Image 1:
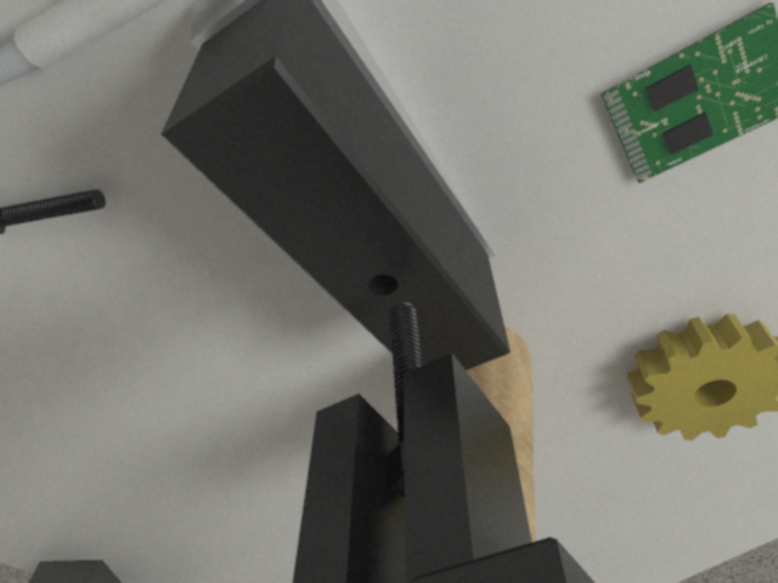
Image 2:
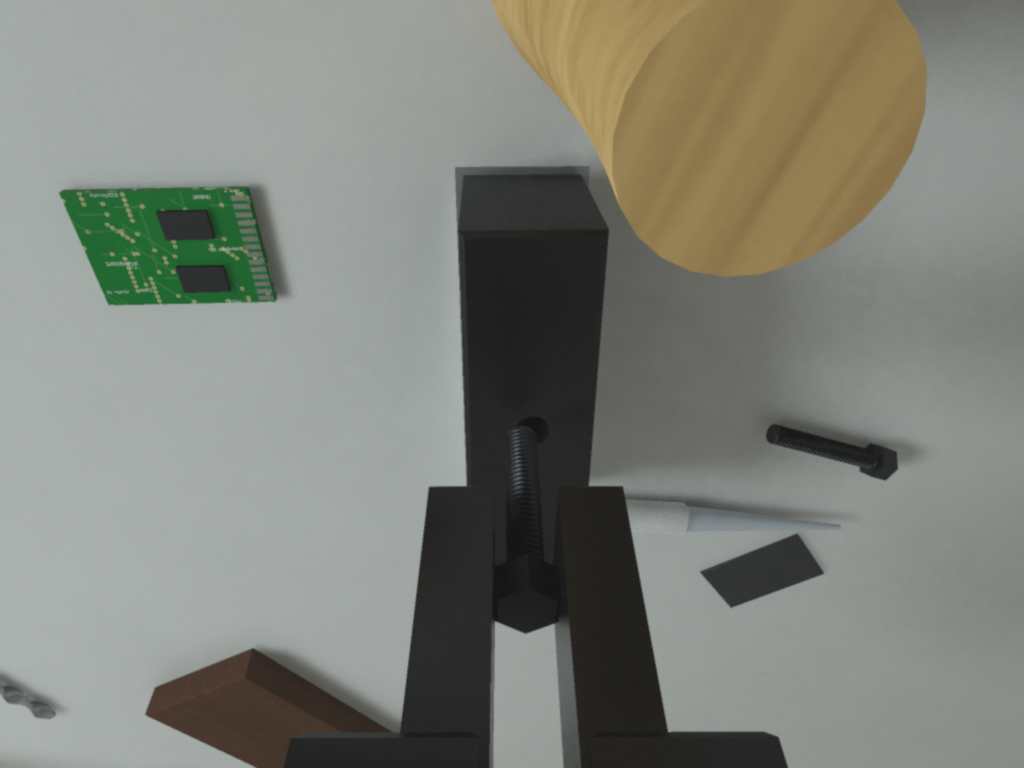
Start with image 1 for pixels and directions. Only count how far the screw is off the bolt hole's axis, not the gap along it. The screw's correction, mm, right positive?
-4 mm
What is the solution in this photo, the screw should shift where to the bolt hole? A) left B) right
A
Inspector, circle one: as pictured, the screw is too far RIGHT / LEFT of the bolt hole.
Right
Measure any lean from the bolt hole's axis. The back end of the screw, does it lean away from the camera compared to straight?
No
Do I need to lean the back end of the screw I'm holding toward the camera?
No.
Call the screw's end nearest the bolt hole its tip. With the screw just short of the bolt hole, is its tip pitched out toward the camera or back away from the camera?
Back away from the camera
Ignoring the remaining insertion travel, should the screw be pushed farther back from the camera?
No.
